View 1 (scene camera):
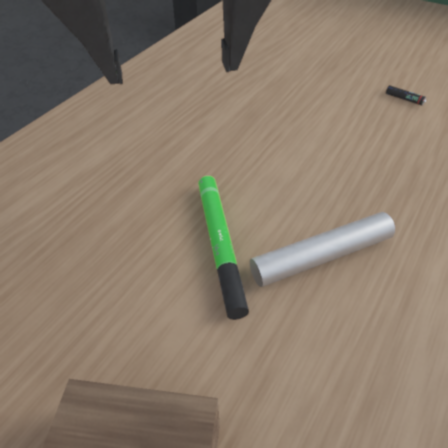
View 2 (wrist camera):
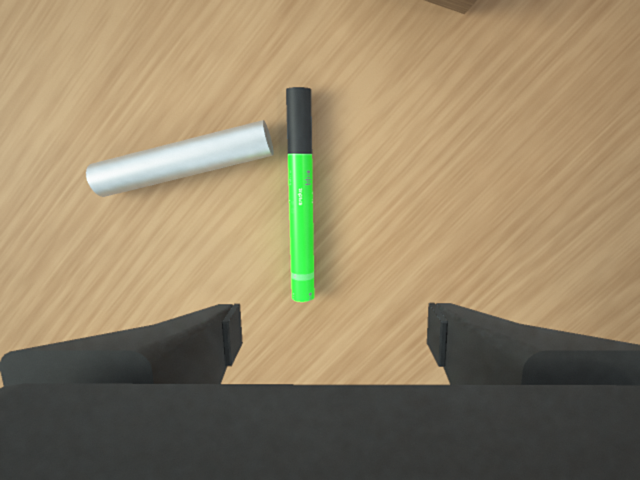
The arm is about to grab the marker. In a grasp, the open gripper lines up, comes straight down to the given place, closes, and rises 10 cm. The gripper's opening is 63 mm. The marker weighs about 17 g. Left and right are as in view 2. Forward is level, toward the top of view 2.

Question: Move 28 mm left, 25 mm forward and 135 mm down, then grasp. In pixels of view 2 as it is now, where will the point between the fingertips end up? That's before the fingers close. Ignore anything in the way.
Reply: [292, 202]

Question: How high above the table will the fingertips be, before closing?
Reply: 6 mm

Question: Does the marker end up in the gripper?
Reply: Yes.

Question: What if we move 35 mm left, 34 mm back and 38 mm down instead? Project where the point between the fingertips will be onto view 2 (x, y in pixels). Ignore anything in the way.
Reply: [256, 355]

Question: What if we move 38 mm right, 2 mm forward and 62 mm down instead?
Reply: [410, 267]

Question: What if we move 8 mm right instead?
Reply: [357, 323]

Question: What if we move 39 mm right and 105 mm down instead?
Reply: [396, 250]
